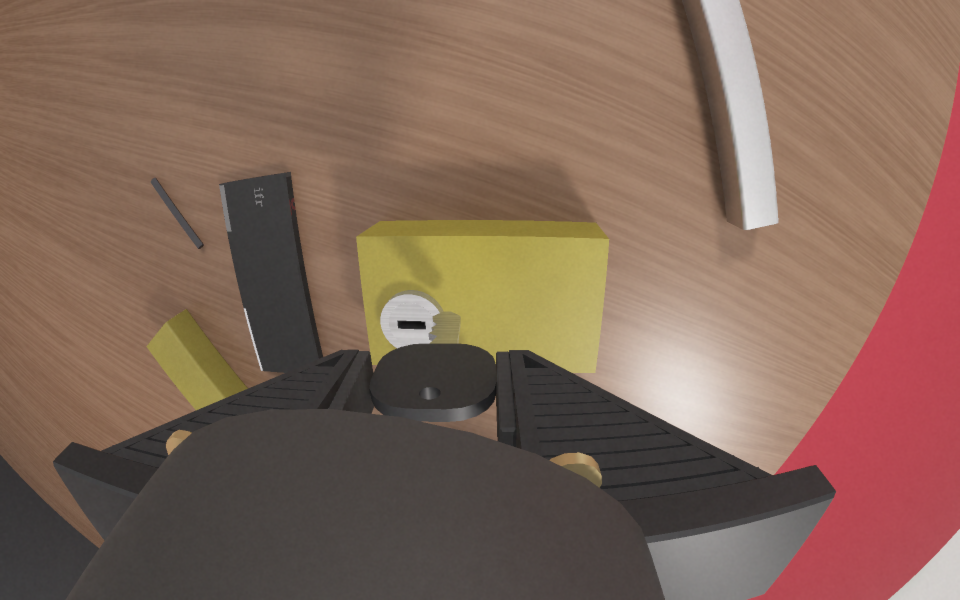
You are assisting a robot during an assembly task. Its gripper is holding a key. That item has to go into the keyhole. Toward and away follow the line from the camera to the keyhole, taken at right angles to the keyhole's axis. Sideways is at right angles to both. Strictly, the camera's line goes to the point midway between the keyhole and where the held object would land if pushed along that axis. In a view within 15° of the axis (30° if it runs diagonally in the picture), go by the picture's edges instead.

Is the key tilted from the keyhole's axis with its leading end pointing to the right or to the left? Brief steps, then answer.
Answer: Leading end at x=447, y=314
30 mm back along its center line: x=435, y=375
If it were straight, that would be at x=423, y=375
The difference has a component of 10.7 px to the right
At about 4.94 px/mm, that's 10.7 / 4.94 = 2.2 mm
Its rear end leans asin(2.2 / 30) = 4° that way, so its leading end points to the left
Answer: Left

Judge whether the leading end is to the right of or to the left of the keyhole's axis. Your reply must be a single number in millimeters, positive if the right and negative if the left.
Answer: +7.6

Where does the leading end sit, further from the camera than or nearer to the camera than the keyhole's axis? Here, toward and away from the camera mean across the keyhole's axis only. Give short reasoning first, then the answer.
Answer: Leading end at x=447, y=314, keyhole at x=411, y=324
Gap along the axis ≈ 3.6 mm
Pushed straight in, it lands at x=449, y=309
Its miss has a component of 30.7 px nearer to the camera
Scale that way ≈ 3.2 px/mm
Offset = 30.7 / 3.2 = 9.6 mm
Answer: Nearer

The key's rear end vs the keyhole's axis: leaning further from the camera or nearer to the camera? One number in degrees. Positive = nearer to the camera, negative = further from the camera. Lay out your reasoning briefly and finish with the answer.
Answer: Leading end at x=447, y=314
30 mm back along its center line: x=435, y=375
If it were straight, that would be at x=423, y=375
The difference has a component of 4.7 px nearer to the camera
At about 4.04 px/mm, that's 4.7 / 4.04 = 1.2 mm
Its rear end leans asin(1.2 / 30) = 2° that way, so its leading end points further from the camera
Answer: +2

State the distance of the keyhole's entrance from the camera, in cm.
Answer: 12.0 cm

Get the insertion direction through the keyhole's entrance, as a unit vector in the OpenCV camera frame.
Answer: [0.09, -0.38, 0.92]

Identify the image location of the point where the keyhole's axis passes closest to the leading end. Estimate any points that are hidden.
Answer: x=408, y=330
